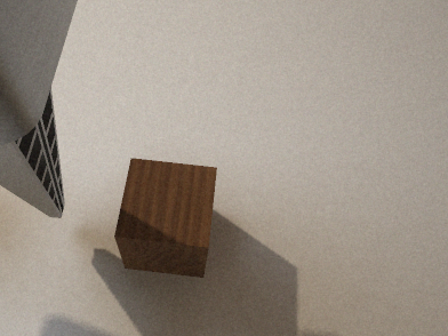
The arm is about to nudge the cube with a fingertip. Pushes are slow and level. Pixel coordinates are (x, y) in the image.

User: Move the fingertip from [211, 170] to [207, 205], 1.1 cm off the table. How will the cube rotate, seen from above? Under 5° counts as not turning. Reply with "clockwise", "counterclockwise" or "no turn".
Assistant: clockwise
